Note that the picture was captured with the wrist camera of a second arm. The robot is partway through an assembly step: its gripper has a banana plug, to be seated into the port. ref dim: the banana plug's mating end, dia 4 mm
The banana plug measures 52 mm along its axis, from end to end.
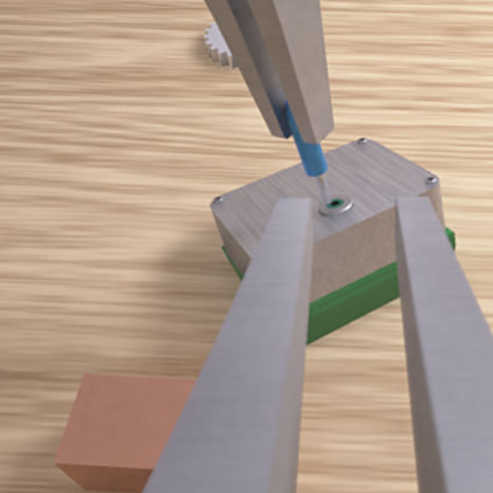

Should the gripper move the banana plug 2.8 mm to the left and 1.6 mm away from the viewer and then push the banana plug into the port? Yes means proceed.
No. That move goes the wrong way. Tilt the banana plug's rear end 4.3° to the right and 7.5° away from the viewer, pivoting on its tip. Move the banana plug 2.8 mm to the right and 1.6 mm away from the viewer. Then push it straight in.

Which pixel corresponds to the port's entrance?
x=334, y=203

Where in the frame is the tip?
x=328, y=202

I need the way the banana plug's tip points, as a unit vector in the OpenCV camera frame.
[0.23, 0.73, 0.64]

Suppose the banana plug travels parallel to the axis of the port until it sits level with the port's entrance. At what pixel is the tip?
x=329, y=206

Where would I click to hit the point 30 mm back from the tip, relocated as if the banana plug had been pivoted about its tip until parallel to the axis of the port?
x=313, y=140
